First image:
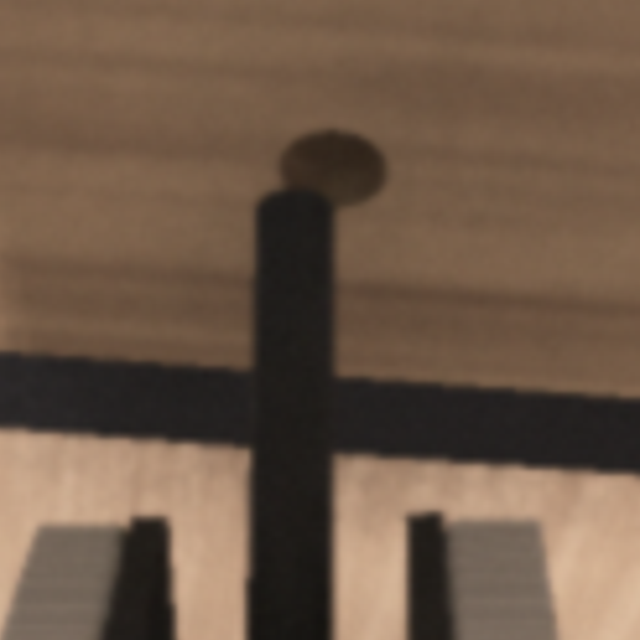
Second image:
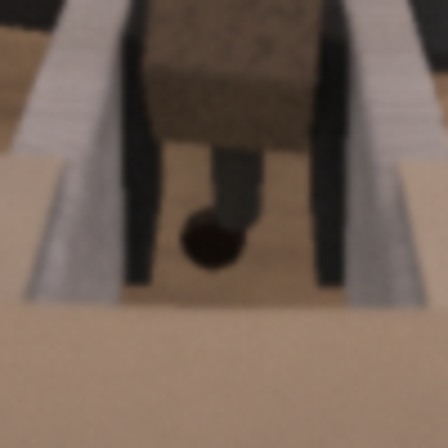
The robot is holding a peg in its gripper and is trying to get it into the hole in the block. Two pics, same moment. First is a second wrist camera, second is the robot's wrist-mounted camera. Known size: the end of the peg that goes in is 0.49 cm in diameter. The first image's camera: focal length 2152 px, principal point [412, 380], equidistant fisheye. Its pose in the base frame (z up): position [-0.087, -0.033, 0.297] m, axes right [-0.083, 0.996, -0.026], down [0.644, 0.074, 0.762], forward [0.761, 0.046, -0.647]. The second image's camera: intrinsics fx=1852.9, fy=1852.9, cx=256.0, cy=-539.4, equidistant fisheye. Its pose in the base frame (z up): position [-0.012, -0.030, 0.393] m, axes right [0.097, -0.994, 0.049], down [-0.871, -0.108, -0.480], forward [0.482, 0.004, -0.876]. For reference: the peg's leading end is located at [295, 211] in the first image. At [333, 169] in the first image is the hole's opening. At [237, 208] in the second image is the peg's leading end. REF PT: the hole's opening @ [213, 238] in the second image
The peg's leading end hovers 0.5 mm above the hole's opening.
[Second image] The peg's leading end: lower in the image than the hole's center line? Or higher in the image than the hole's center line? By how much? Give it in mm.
Higher, 3.0 mm

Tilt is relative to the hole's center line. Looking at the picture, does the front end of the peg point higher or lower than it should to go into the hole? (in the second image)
lower

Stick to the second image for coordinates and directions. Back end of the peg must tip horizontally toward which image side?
Right

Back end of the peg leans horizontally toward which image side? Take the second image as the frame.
Left
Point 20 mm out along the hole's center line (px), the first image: [314, 425]
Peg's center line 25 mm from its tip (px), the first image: [290, 575]
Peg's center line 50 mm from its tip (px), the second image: [236, 45]
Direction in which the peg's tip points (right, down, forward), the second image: [-0.01, 0.61, 0.79]
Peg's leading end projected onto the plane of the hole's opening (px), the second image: [237, 209]
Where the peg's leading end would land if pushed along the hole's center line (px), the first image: [296, 205]

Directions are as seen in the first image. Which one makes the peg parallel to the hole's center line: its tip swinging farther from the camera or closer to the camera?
Farther

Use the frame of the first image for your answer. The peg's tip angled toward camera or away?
toward

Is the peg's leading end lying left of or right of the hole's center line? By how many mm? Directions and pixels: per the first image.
Left, 2.1 mm

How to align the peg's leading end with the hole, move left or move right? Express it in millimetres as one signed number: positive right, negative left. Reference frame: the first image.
2.1
